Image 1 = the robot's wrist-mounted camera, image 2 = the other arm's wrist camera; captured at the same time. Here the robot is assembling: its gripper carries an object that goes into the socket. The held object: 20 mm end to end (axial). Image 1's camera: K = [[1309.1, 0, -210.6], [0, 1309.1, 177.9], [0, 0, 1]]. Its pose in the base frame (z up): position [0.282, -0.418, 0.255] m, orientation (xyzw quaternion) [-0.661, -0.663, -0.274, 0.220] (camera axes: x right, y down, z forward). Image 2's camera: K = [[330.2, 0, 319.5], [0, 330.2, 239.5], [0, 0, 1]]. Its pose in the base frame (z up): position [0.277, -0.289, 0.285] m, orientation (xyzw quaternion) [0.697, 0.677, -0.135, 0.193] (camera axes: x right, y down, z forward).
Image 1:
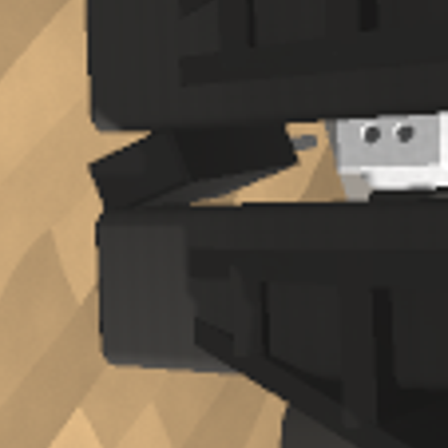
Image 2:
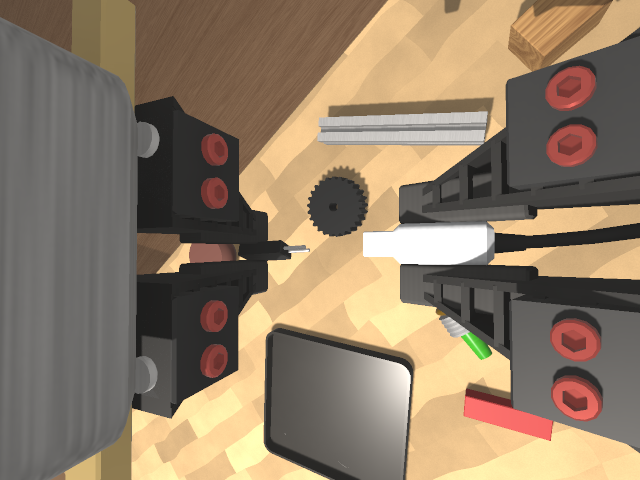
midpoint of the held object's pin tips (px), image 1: [294, 148]
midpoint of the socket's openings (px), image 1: [387, 133]
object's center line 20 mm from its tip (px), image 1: [138, 173]
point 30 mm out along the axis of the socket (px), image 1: [196, 135]
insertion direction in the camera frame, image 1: [0.71, -0.03, 0.70]
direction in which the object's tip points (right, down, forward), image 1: [0.72, -0.09, 0.69]
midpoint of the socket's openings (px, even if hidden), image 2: [367, 244]
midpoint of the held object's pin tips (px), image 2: [307, 248]
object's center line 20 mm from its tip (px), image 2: [245, 252]
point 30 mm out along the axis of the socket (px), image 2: [263, 245]
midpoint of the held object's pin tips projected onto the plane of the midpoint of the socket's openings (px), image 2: [367, 248]
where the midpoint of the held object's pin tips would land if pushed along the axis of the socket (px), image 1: [387, 146]

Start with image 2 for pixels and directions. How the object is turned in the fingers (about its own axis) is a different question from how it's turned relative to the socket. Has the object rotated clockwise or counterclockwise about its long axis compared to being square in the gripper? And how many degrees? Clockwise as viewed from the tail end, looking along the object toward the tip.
counterclockwise, 19 deg

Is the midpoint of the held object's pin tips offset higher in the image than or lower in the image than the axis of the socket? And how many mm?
lower, 1.0 mm

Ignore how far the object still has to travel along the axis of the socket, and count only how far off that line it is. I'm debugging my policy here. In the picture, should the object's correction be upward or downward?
Upward

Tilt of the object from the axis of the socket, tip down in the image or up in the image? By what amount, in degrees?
up, 3 deg

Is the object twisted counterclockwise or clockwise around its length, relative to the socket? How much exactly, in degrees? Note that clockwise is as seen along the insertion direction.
counterclockwise, 20 deg

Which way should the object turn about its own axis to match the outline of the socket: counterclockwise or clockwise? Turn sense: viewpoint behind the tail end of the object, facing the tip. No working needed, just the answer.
clockwise

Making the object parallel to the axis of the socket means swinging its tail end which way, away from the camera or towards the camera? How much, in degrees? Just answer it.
towards, 1 deg

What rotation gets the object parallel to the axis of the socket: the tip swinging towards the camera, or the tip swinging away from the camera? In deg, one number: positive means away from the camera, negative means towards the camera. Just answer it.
+1

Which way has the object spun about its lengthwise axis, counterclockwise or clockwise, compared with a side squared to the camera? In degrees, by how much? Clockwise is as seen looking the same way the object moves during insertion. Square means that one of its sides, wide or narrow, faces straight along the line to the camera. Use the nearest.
Can't tell exactly from this view: somewhere between 3 deg clockwise and 32 deg counterclockwise. I'd look again from closer, or from another side.

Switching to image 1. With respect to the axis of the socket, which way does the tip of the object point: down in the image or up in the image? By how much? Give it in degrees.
up, 3 deg

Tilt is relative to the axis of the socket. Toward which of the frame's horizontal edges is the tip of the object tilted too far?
Toward the top edge
